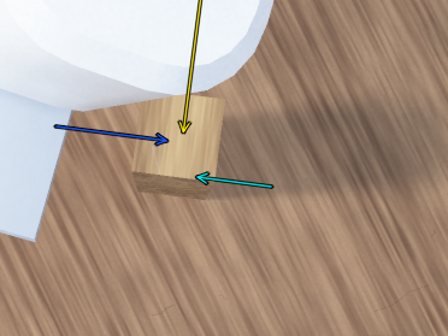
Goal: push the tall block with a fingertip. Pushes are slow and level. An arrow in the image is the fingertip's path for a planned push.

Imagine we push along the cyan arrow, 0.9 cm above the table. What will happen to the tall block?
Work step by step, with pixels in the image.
The push goes from [271, 186] to [197, 177].
In the image, it goes mostly left.
The center of mass is at [177, 150]. Projected to the push's height, it's at [176, 159].
The push's line passes below the center of mass.
Pushing left, below the center of mass, turns it clockwise.
Answer: It slides, and turns clockwise by about 15° (seen from above).
